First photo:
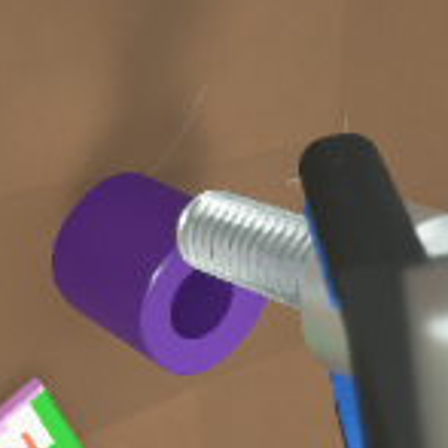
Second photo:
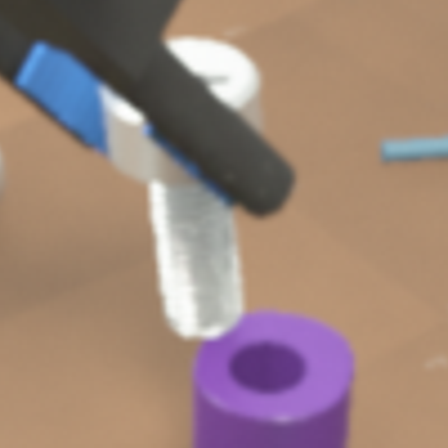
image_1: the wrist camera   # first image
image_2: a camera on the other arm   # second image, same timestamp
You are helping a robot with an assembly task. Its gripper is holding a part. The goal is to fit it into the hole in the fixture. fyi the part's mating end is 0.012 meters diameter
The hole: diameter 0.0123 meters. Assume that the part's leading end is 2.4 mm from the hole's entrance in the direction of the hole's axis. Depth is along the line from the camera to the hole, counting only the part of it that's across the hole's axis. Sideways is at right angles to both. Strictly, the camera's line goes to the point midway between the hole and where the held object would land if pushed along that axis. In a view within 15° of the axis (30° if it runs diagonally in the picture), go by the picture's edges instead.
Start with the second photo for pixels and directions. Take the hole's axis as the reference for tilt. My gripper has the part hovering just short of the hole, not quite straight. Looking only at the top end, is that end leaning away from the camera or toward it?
Away from the camera.
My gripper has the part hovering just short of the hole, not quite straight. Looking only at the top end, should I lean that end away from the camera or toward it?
Toward the camera.
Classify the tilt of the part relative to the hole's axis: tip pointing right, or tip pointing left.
right
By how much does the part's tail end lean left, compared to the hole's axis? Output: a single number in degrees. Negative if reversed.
5.4
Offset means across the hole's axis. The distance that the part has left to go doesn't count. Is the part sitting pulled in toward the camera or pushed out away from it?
Pushed out away from the camera, 9.2 mm.
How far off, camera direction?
9.2 mm too far from the camera.
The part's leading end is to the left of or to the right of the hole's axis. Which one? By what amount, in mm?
left, 10.0 mm
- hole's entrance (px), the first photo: [202, 302]
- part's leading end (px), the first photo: [207, 228]
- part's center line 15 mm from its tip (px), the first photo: [277, 253]
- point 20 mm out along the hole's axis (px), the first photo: [295, 355]
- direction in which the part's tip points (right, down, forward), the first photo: [-0.56, -0.23, 0.80]
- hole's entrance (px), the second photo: [267, 367]
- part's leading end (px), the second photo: [205, 316]
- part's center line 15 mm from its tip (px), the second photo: [196, 237]
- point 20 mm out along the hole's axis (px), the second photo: [271, 267]
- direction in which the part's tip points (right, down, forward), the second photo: [0.03, 0.78, 0.63]
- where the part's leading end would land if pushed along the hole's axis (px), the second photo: [204, 327]
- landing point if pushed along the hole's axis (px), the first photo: [196, 223]
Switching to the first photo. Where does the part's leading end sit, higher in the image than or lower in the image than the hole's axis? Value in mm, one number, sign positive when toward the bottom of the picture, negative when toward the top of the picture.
-9.9
